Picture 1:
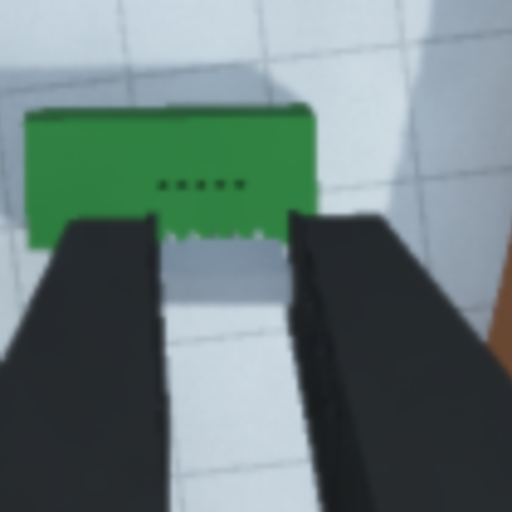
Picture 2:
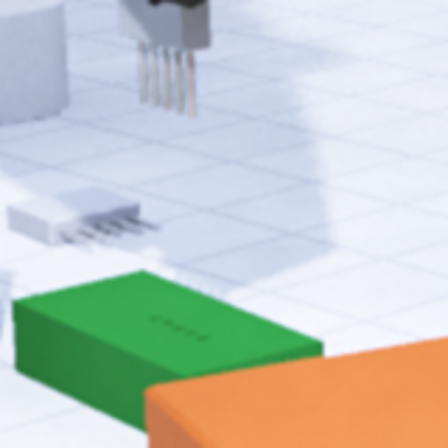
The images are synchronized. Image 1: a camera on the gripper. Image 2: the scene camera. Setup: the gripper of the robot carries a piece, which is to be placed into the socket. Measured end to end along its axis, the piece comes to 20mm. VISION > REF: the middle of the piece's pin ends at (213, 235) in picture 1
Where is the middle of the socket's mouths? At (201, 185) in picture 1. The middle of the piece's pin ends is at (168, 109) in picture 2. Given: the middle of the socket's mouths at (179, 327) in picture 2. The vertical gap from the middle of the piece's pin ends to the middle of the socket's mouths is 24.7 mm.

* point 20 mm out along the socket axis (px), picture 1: (210, 225)
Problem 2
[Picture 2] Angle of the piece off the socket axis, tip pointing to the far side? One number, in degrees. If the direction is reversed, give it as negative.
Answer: 0
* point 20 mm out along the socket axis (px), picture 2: (170, 151)
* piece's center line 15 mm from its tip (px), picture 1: (222, 274)
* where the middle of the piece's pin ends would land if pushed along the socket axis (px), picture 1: (201, 184)
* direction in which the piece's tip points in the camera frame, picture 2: [0.03, 0.99, 0.13]
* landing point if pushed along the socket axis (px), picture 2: (179, 327)
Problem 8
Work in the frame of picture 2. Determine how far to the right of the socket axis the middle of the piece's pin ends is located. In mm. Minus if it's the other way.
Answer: 0.0
